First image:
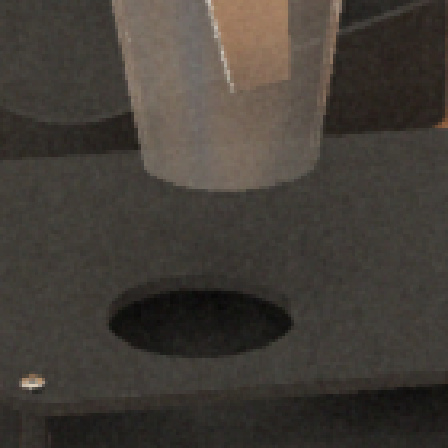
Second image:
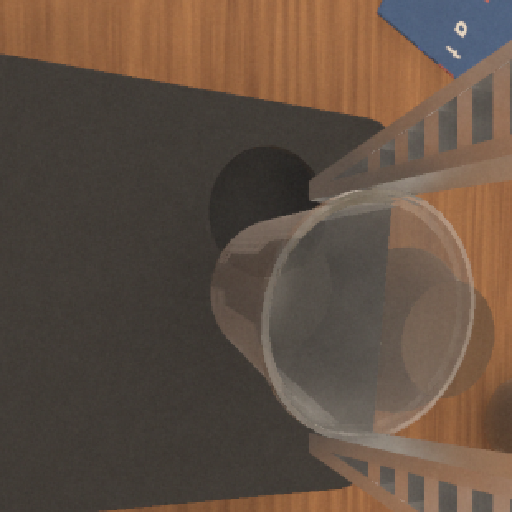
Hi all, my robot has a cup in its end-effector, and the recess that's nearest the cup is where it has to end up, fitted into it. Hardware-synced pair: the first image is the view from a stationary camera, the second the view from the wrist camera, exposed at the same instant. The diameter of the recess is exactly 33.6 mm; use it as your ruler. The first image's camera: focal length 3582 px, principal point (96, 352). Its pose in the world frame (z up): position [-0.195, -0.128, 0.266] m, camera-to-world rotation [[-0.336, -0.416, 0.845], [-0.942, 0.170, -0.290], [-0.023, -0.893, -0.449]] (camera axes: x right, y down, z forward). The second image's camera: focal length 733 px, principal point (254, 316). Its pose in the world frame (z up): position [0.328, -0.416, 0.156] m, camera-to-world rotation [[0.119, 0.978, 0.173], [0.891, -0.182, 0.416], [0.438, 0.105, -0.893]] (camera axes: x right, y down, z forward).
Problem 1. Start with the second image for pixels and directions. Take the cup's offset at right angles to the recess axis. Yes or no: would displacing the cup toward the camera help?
No

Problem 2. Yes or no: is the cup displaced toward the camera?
Yes

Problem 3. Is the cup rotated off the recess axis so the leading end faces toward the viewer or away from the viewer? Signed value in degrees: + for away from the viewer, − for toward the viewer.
0

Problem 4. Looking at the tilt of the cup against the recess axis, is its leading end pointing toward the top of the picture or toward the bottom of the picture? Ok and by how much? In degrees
Up, 3°
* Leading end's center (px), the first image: (230, 159)
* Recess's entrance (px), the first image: (200, 315)
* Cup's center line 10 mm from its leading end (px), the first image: (229, 106)
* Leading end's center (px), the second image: (274, 289)
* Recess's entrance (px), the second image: (269, 213)
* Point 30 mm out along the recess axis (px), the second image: (332, 210)
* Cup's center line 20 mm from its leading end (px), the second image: (319, 302)
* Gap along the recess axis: 21.4 mm
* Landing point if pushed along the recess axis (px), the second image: (234, 283)
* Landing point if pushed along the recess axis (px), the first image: (231, 267)
